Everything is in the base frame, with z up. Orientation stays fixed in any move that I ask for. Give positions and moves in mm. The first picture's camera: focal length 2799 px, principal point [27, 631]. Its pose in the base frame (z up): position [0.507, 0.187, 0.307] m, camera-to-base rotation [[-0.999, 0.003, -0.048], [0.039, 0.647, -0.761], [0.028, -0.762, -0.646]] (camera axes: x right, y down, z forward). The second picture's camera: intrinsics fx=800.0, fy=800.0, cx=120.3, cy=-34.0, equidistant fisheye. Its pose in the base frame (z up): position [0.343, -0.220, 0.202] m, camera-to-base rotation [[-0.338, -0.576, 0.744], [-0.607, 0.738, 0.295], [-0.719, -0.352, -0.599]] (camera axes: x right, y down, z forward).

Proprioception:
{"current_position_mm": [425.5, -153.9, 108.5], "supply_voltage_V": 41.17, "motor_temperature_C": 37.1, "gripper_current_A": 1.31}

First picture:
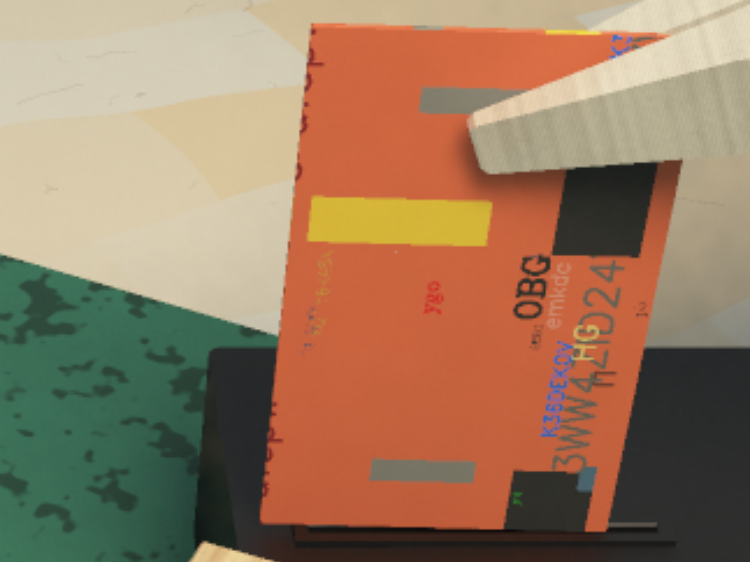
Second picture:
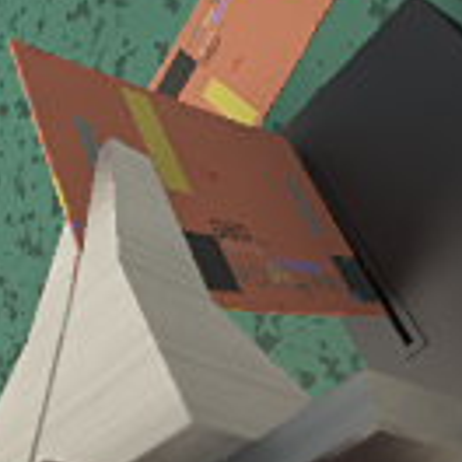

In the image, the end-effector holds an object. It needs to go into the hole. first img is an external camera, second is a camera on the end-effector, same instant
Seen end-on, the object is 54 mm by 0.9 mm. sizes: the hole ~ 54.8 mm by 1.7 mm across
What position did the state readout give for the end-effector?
[425.5, -153.9, 108.5]
